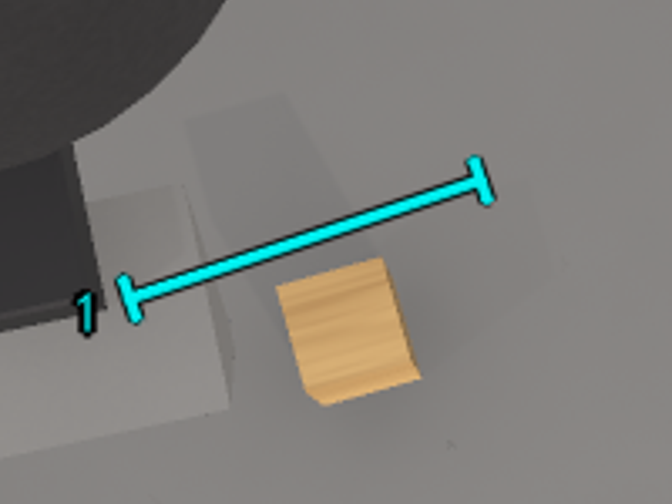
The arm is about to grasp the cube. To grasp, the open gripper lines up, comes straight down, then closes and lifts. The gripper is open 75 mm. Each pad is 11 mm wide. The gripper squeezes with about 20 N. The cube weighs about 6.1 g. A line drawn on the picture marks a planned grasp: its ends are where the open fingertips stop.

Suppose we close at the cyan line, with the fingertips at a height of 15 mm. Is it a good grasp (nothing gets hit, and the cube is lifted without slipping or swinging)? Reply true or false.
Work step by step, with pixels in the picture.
Open fingertips: [129, 298] and [480, 180]
Way in: clear.
Between the pads: nothing. They close 3 mm to the side of it.
Answer: false
